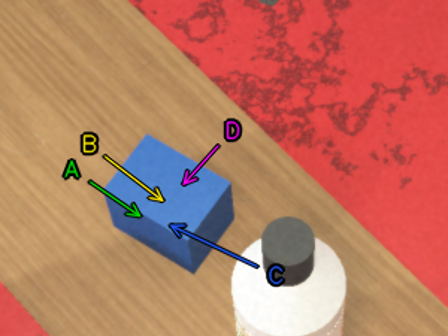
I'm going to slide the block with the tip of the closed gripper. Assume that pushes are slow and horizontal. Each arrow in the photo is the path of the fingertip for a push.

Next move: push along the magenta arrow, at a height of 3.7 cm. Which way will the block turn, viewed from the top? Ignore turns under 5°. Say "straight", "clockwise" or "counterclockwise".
straight
